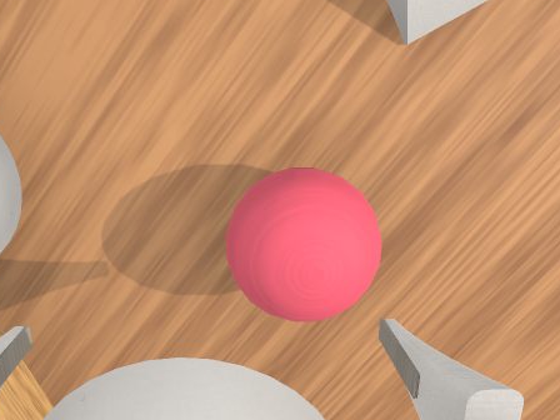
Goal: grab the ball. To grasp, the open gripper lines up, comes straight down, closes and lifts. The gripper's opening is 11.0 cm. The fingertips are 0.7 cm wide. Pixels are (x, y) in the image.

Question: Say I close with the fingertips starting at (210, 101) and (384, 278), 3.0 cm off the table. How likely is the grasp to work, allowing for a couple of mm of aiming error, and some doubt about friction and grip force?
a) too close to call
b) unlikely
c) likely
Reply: a
